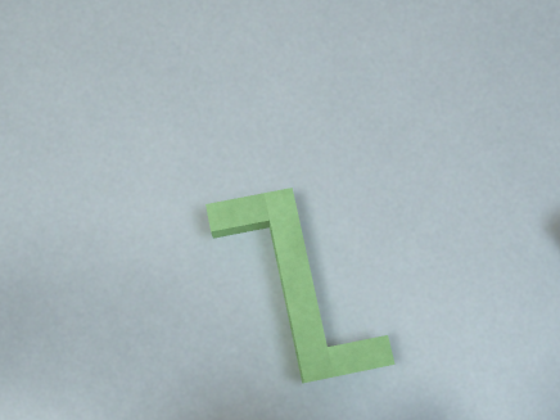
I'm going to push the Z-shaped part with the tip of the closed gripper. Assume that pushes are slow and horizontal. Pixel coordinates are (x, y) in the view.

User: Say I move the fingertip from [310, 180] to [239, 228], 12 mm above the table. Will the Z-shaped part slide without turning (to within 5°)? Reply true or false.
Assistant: false
